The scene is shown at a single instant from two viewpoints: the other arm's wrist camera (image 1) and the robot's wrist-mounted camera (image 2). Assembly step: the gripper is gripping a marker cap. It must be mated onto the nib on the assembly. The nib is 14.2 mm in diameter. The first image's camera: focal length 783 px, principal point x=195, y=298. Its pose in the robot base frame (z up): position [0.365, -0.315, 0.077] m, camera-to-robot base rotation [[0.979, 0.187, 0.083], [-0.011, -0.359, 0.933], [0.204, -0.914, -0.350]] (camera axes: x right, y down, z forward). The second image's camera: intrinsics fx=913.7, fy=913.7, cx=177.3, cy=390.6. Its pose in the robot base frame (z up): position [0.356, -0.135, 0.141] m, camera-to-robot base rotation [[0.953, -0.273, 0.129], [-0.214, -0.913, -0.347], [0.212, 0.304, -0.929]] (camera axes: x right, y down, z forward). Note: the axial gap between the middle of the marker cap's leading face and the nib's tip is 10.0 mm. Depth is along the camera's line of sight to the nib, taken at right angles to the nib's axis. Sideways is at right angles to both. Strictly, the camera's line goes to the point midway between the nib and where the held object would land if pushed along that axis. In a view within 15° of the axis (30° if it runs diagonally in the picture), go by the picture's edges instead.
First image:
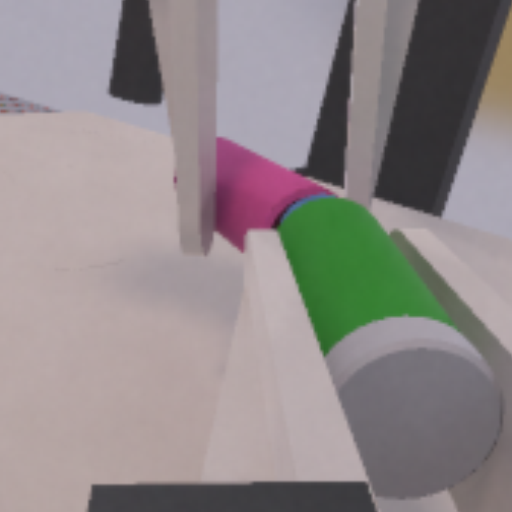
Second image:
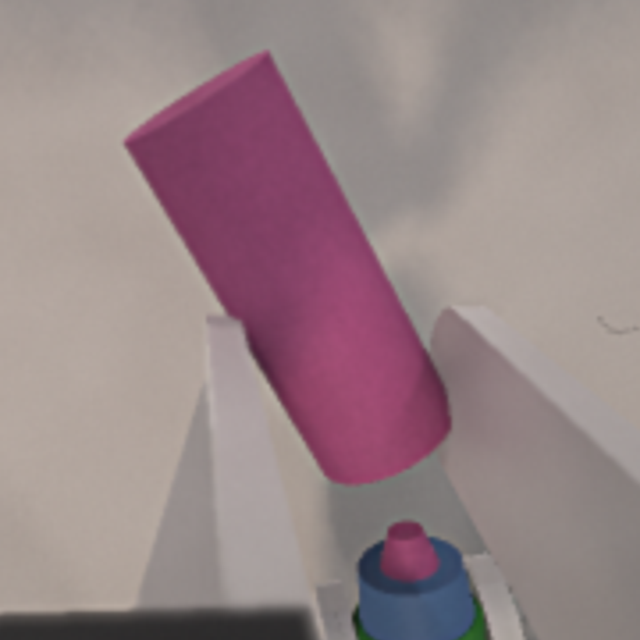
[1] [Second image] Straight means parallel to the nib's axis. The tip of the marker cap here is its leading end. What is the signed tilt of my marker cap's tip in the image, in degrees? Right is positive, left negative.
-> 19°
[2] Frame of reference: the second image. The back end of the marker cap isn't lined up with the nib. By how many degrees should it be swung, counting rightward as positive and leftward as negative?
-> +19°
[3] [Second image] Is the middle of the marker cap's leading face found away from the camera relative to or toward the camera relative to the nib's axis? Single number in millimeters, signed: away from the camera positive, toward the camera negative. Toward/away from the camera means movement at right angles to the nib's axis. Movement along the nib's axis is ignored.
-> +5.4
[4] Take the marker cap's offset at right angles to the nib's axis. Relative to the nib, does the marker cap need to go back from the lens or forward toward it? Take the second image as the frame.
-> Forward toward the lens, 5.4 mm.
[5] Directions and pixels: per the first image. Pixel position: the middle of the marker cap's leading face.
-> x=306, y=237
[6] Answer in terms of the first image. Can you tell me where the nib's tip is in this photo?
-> x=315, y=225
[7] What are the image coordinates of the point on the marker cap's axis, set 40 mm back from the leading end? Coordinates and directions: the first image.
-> x=223, y=184
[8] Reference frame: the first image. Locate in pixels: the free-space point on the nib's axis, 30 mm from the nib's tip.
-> x=292, y=178
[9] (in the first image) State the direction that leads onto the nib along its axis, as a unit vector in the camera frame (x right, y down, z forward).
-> [0.00, 0.39, -0.92]
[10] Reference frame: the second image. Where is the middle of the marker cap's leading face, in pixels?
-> x=387, y=438
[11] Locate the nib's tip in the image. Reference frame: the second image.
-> x=405, y=530
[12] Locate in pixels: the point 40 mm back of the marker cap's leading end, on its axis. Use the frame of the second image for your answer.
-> x=226, y=153
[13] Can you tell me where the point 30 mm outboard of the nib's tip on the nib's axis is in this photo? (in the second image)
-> x=374, y=298
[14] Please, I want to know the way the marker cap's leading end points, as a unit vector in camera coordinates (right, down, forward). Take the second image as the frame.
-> [0.51, 0.79, 0.33]
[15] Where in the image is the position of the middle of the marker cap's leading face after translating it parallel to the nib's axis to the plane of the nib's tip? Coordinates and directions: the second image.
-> x=396, y=507
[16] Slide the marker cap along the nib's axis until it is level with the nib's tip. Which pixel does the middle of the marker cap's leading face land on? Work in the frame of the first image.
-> x=315, y=257
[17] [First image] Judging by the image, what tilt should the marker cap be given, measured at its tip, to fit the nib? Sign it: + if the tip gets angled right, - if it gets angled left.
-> -17°
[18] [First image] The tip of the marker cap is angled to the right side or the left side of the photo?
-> It is angled to the right side.
